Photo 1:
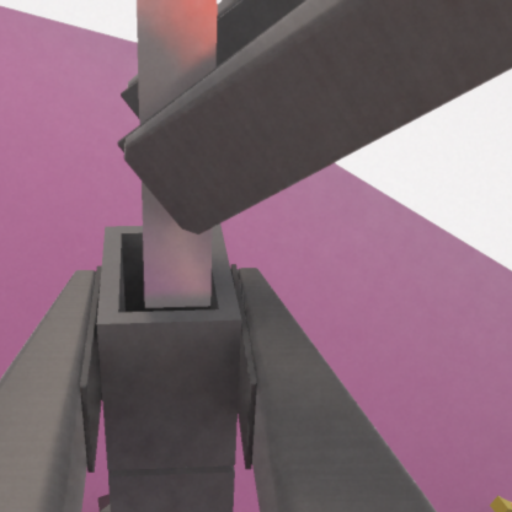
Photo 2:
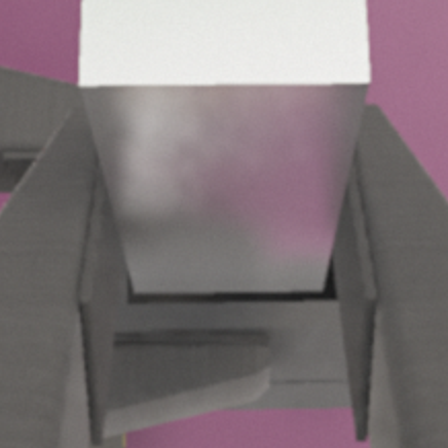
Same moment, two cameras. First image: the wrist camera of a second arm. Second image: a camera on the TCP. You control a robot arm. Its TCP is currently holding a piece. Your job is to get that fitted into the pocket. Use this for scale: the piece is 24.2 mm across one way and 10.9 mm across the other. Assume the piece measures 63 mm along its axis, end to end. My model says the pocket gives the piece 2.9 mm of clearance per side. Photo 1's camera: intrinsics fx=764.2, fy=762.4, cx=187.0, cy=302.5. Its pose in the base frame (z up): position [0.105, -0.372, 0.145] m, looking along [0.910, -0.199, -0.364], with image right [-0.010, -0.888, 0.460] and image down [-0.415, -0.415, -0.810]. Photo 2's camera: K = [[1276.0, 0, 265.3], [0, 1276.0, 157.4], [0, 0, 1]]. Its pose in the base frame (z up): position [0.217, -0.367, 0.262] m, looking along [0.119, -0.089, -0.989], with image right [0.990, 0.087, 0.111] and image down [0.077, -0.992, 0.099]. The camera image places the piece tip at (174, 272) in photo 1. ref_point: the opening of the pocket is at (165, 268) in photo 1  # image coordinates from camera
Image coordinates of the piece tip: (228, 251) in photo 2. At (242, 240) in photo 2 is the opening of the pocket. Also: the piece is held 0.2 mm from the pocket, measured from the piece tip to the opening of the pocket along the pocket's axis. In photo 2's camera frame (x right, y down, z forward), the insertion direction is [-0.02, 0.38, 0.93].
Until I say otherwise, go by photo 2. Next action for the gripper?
It's lined up and straight, so push it straight in.
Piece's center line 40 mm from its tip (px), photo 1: (173, 43)
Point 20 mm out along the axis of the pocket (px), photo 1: (164, 164)
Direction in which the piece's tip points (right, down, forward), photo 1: [0.00, 0.86, 0.52]
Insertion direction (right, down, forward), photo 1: [0.00, 0.86, 0.52]
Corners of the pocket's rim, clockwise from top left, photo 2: (129, 182), (353, 180), (359, 300), (127, 303)
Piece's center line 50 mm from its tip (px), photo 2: (225, 90)
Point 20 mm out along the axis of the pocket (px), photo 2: (243, 186)
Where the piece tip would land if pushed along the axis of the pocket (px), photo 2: (228, 252)
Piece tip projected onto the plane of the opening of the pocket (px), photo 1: (174, 272)
